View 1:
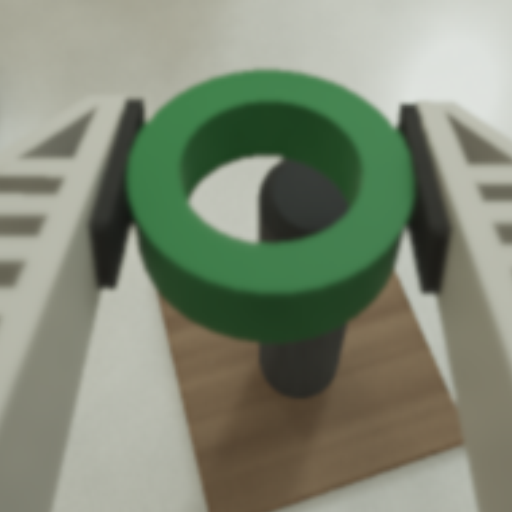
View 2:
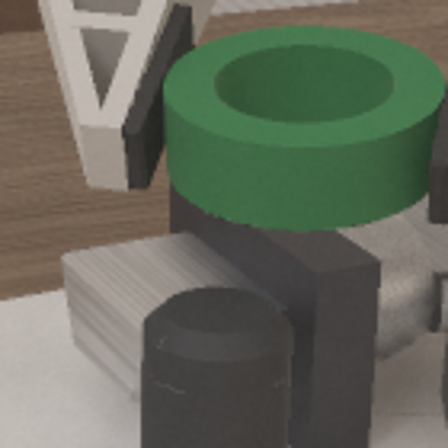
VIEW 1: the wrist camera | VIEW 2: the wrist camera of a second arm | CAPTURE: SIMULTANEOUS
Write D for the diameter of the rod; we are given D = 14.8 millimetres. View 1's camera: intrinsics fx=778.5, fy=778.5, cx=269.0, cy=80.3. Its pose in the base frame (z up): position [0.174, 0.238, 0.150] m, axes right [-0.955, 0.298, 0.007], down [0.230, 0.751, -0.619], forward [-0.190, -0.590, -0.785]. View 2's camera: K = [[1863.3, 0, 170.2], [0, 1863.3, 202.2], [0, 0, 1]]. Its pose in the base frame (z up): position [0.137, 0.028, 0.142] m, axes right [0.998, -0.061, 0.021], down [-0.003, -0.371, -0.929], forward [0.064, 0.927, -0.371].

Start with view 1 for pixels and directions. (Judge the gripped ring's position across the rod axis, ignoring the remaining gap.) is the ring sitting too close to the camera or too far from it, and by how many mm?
too close to the camera, 11.0 mm
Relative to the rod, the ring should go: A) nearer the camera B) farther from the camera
B
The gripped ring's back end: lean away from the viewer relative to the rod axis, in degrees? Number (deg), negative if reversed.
8
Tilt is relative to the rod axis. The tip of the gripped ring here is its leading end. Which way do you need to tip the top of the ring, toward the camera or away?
toward
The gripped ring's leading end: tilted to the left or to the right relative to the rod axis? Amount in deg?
1° left
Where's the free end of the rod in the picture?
[316, 191]
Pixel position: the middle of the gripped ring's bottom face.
[268, 221]
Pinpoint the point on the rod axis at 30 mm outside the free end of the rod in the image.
[333, 31]
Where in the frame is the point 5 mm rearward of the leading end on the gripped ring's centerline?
[270, 192]
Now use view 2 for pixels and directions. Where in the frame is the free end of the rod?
[218, 309]
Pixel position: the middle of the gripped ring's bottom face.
[303, 164]
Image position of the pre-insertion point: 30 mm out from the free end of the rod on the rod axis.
[227, 13]
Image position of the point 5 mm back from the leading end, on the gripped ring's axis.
[303, 119]
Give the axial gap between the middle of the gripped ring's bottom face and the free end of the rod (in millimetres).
12.0
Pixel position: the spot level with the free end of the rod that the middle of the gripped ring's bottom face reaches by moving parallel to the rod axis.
[298, 274]
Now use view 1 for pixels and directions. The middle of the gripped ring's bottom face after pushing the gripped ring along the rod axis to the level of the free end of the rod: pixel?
[268, 271]
